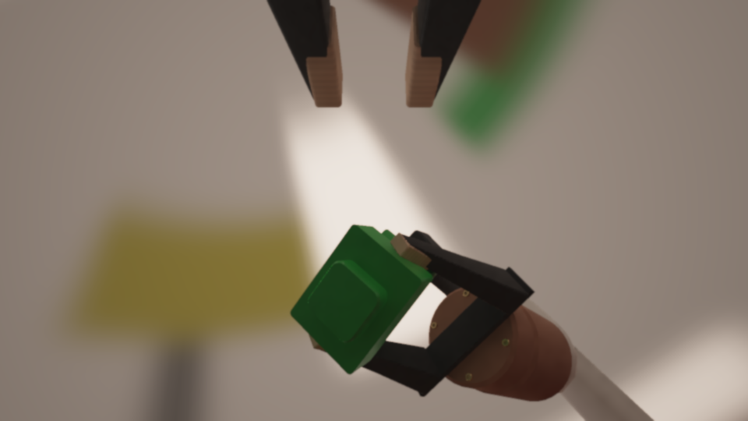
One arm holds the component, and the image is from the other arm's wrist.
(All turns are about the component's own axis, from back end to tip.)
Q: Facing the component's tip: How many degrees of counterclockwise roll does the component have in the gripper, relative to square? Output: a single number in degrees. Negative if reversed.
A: 6
